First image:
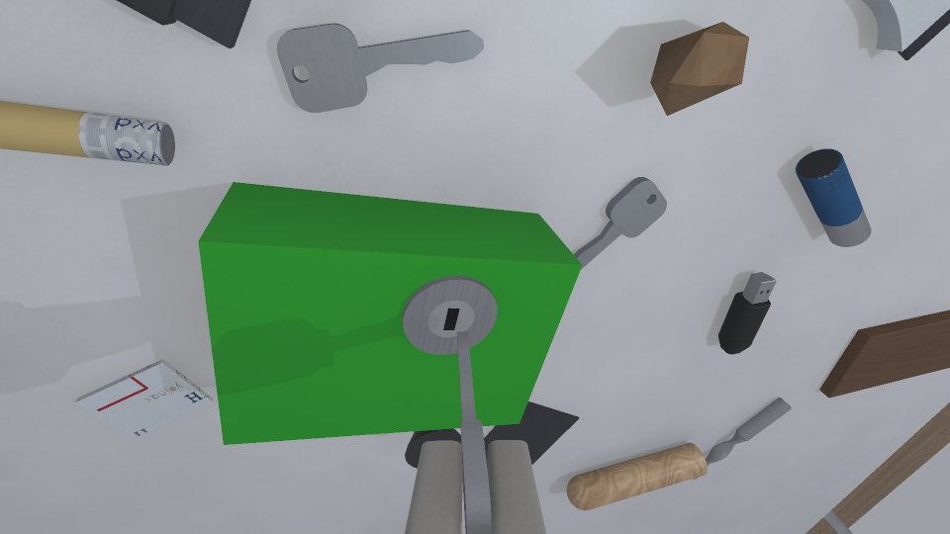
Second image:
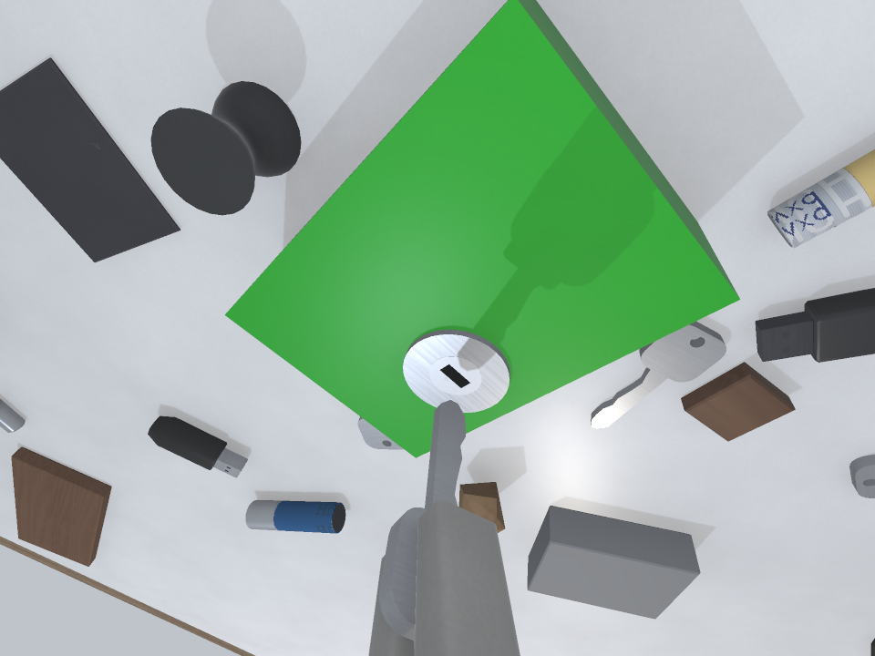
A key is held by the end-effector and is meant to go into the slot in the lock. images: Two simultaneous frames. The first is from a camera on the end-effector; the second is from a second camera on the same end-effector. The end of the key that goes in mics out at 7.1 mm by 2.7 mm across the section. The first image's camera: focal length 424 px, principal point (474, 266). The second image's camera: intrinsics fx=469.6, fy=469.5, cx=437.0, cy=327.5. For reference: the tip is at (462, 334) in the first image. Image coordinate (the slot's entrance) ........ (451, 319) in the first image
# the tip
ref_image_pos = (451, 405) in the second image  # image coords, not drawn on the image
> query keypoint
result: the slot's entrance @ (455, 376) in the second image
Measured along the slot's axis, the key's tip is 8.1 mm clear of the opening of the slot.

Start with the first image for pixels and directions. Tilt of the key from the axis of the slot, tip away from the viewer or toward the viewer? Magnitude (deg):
4 degrees away
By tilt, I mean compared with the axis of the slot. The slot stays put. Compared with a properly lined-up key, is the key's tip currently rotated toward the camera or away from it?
The tip is rotated 4° away from the camera.
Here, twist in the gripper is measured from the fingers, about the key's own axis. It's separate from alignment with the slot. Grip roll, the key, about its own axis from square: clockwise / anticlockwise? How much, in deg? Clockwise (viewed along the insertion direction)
0 degrees
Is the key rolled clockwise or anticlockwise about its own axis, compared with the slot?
Anticlockwise
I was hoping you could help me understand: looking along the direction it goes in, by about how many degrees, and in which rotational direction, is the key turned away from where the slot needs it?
12° counterclockwise
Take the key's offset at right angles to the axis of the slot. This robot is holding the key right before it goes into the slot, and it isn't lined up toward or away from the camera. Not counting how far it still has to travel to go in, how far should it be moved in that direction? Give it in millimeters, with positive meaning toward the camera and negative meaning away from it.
-0.9 mm
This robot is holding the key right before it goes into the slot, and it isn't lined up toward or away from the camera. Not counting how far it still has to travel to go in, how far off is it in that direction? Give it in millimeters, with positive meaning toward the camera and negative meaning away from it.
+0.9 mm
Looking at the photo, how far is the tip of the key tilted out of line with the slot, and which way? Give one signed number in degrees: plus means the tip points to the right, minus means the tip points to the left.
9°
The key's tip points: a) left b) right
b
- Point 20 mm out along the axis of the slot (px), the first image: (468, 372)
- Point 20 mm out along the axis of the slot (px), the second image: (441, 440)
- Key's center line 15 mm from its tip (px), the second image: (448, 452)
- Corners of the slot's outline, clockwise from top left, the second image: (439, 369), (449, 363), (470, 382), (461, 388)
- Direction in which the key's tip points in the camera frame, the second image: [0.06, -0.52, 0.85]
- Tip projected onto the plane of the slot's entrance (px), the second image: (456, 381)
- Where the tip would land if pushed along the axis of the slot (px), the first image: (455, 315)
